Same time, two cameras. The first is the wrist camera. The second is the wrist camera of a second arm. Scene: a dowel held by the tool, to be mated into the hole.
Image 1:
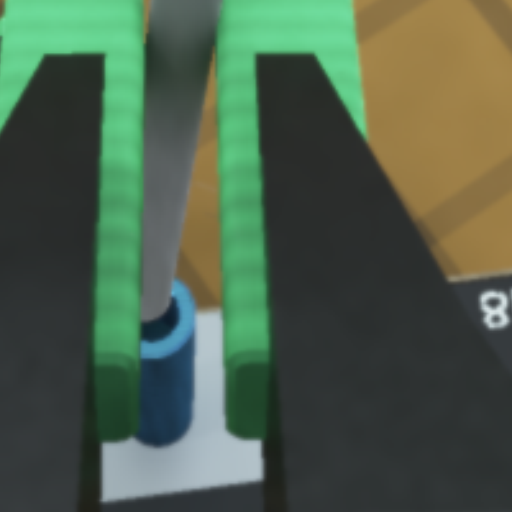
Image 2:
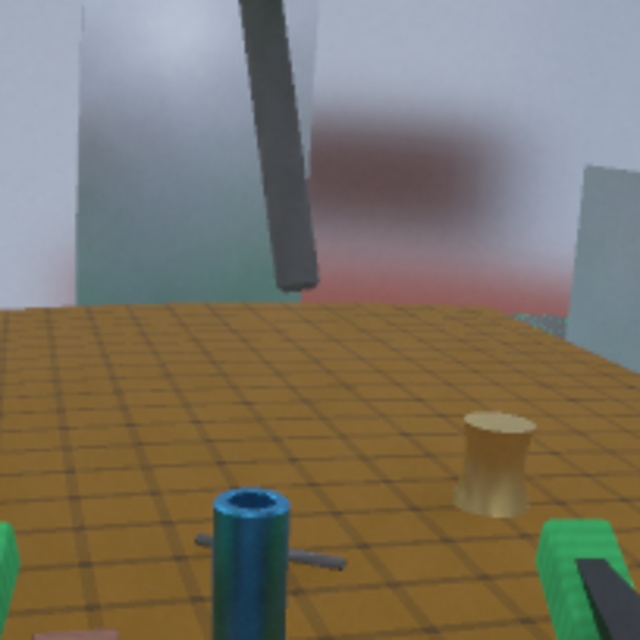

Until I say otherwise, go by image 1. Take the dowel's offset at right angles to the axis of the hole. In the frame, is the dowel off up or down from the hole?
down
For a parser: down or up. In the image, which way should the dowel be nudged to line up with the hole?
up
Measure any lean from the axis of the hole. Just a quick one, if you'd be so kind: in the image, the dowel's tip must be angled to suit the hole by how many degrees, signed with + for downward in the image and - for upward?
-13°
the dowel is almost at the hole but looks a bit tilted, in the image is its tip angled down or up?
its tip is angled down.
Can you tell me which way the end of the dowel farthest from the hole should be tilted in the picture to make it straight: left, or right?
Left
